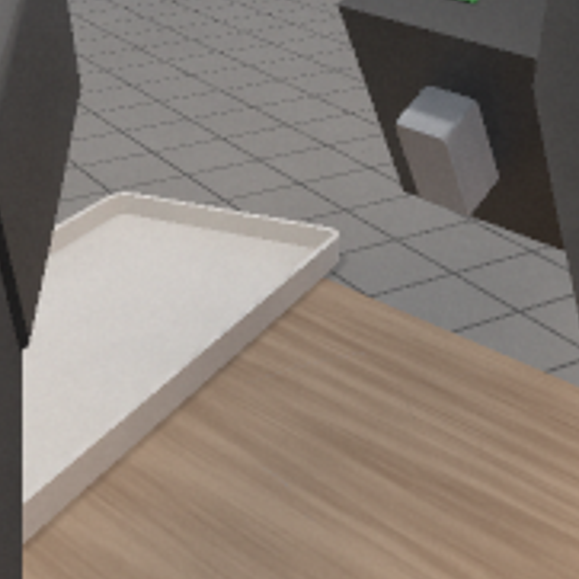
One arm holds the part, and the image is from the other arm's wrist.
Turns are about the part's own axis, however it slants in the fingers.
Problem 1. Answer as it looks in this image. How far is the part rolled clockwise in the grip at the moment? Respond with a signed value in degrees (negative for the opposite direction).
17
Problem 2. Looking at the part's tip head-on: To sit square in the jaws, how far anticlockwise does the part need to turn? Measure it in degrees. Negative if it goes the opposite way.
17
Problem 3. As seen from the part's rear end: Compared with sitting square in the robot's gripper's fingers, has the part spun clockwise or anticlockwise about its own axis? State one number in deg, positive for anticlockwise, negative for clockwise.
17
